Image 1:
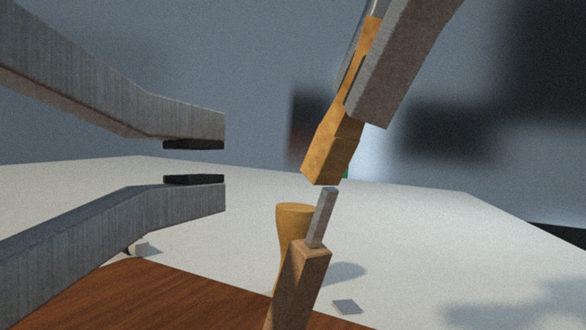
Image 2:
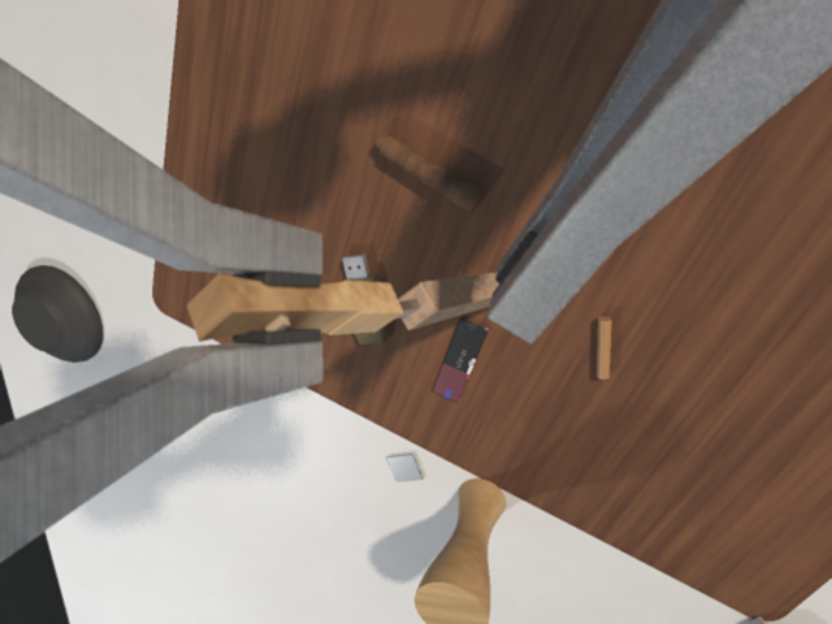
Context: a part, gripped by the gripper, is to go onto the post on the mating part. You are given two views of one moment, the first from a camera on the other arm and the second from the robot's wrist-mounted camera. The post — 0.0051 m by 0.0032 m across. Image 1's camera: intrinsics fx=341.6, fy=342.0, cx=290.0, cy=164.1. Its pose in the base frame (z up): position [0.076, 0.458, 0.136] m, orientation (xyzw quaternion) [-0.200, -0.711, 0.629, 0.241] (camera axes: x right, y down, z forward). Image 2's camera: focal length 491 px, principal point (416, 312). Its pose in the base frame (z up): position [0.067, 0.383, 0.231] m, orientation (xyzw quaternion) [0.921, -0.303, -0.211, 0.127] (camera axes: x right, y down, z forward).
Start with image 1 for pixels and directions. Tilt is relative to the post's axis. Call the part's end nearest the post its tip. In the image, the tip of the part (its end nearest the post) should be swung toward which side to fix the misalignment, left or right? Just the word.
right
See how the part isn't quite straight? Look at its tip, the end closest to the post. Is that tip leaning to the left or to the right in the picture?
Left
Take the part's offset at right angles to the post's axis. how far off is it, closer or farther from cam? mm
closer, 4.0 mm
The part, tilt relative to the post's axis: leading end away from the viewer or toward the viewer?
Away
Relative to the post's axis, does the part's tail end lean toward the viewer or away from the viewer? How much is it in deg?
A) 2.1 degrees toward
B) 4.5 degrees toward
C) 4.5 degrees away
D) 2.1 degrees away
B
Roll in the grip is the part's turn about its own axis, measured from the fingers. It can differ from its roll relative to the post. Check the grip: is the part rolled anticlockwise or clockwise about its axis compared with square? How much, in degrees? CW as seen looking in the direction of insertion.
Anticlockwise, 29.0 degrees
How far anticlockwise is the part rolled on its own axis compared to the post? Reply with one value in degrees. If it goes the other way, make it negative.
-1.3
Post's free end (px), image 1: (331, 188)
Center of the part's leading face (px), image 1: (318, 178)
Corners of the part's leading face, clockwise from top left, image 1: (298, 170), (324, 171), (338, 186), (313, 185)
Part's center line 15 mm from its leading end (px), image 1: (337, 137)
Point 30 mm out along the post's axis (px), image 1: (360, 102)
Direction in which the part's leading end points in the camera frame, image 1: [-0.35, 0.85, 0.40]
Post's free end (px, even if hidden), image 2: (371, 315)
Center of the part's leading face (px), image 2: (382, 307)
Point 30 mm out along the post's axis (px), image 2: (295, 332)
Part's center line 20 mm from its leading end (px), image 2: (327, 307)
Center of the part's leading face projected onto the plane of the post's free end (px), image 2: (389, 306)
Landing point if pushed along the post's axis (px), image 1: (315, 187)
